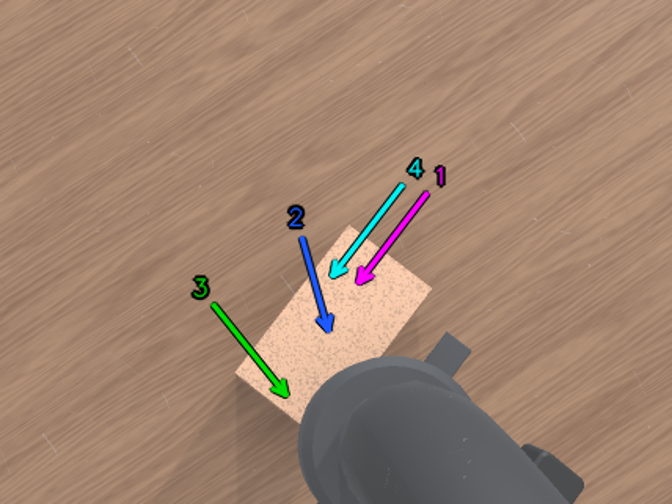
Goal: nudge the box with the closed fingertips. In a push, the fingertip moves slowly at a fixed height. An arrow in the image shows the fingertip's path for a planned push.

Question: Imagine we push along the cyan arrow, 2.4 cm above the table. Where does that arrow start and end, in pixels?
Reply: From [402, 185] to [332, 275]

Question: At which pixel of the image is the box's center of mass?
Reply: [329, 334]

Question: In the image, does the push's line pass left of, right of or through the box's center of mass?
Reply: Left of it

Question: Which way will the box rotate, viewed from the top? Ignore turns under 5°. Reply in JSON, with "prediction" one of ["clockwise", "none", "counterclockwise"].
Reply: {"prediction": "counterclockwise"}
